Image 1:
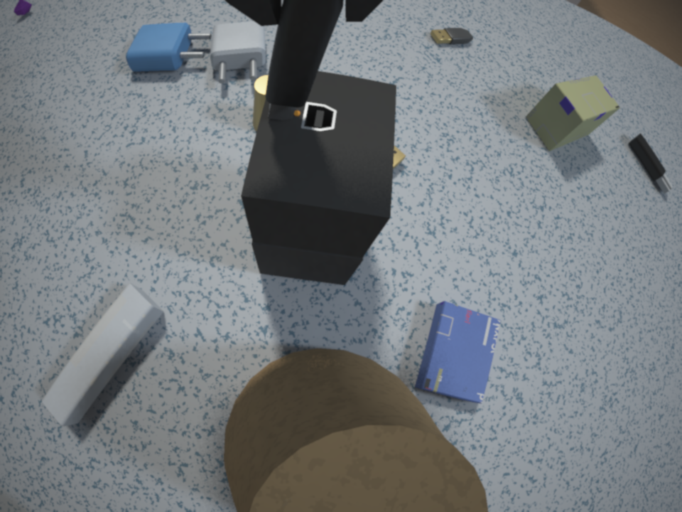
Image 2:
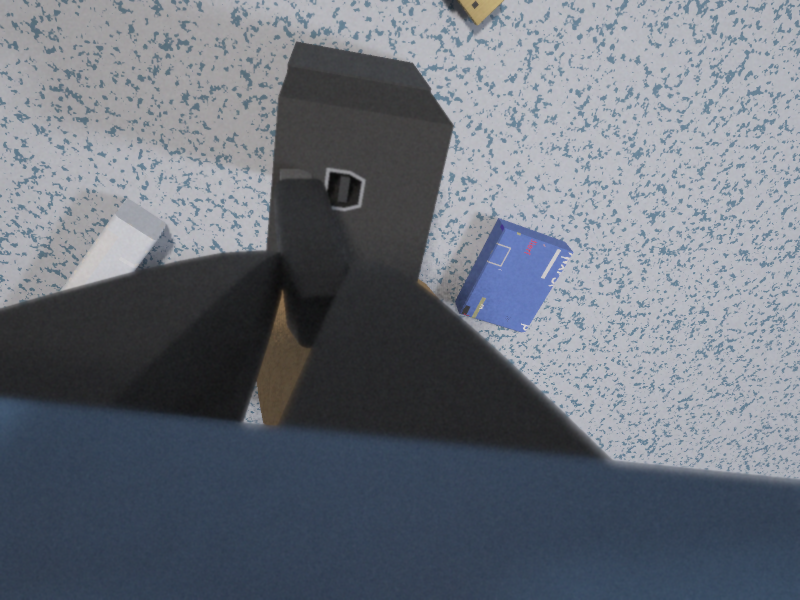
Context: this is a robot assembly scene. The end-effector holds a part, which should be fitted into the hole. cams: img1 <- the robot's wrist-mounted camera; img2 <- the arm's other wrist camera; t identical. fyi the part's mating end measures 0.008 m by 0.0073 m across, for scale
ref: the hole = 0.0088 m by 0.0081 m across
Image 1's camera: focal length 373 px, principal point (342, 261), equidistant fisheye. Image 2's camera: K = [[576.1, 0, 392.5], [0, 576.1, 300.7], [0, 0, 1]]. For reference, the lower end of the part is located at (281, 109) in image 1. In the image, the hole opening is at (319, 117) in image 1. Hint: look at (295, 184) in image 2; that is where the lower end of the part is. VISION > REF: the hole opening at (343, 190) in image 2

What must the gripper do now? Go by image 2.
Tilt the part's back end 8 degrees left and 5 degrees closer to the camera, pivoting on its tip. Twist it 6 degrees clockwise, as seen from its back end. Shift the part 11.6 mm right and 1.1 mm farther from the camera. Then slide it straight in.
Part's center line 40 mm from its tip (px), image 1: (308, 12)
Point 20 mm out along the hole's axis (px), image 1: (326, 71)
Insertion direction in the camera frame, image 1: [-0.14, 0.27, 0.95]
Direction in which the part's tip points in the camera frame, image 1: [-0.27, 0.17, 0.95]
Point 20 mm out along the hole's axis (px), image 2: (345, 224)
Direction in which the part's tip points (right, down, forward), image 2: [-0.22, -0.59, 0.78]
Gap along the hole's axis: 0.8 mm
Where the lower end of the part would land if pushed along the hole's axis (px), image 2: (295, 182)
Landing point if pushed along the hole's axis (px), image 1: (281, 110)
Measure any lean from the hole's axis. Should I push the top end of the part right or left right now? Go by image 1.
Left
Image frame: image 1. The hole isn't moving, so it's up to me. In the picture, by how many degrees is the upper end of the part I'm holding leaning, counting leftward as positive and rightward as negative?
-8°
